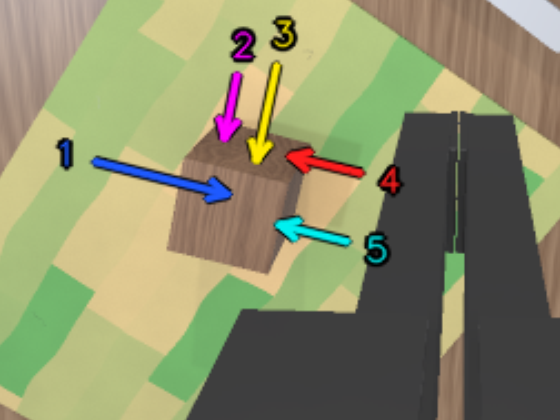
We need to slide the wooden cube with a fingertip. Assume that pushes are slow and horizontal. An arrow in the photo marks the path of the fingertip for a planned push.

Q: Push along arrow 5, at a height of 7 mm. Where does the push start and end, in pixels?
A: From (347, 241) to (279, 225)

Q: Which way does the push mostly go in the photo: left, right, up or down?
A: left

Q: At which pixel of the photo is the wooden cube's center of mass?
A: (242, 194)

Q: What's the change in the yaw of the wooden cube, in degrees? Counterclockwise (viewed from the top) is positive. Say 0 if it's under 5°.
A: -20
